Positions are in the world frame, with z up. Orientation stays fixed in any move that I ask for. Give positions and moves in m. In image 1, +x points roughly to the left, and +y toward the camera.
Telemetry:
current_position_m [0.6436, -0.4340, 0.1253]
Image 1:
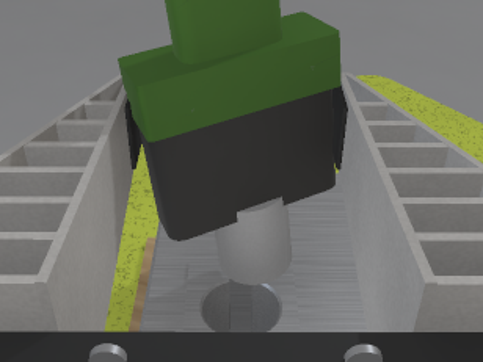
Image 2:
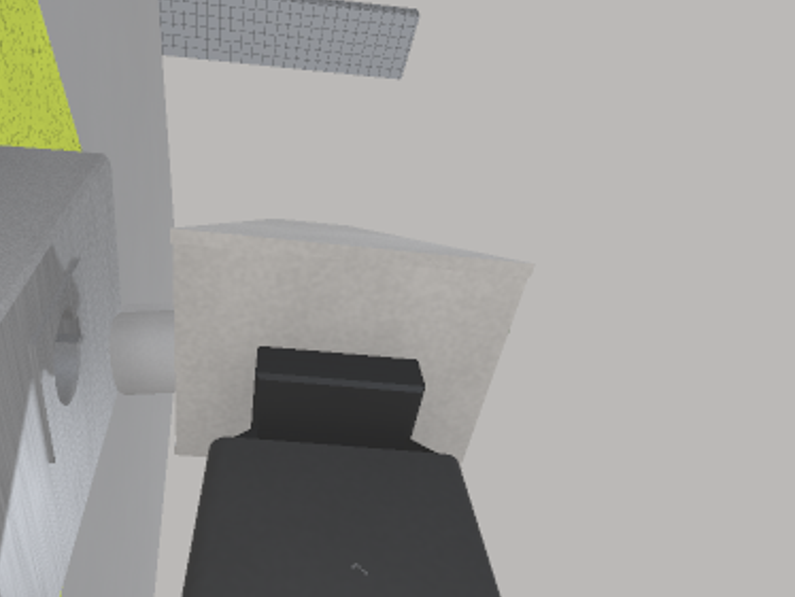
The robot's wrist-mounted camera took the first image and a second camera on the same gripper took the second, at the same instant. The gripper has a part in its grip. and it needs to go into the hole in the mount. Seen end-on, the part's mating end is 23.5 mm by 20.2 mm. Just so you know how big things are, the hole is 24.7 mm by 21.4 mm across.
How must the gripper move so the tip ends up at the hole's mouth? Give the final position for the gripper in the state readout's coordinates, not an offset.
[0.6477, -0.4266, 0.1154]
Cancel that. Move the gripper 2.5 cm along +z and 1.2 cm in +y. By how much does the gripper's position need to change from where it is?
[0.0000, 0.0120, 0.0250]
